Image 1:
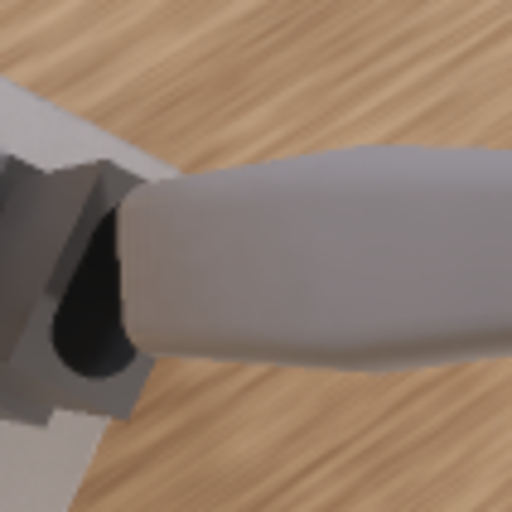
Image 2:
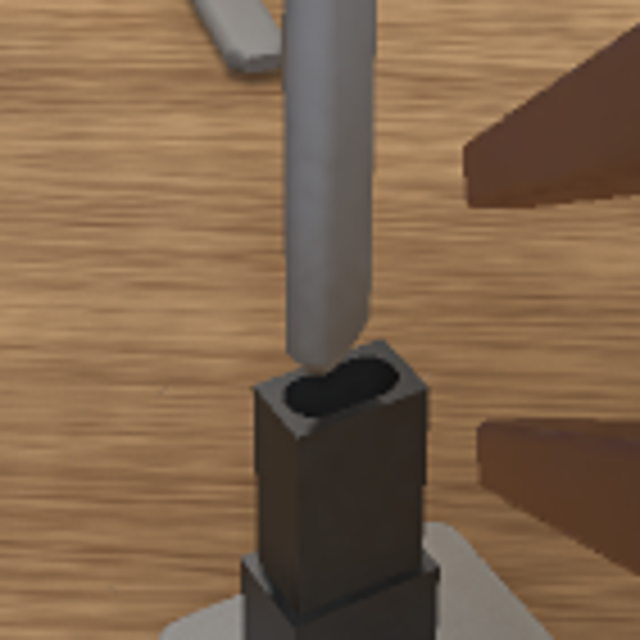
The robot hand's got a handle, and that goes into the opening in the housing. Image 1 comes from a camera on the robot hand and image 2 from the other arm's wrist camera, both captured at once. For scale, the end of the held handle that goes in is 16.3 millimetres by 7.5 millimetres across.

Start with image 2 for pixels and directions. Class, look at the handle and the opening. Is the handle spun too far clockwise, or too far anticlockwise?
anticlockwise
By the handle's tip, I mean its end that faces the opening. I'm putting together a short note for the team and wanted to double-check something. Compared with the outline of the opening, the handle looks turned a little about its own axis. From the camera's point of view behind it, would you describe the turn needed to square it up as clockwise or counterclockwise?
Clockwise
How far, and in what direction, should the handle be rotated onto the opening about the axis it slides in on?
30 degrees clockwise
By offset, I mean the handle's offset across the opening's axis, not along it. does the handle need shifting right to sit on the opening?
yes
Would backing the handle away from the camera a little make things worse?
No
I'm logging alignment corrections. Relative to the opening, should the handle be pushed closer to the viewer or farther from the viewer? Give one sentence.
It should be pushed farther from the viewer.
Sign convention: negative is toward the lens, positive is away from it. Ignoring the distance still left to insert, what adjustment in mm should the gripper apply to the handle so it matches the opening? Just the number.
1
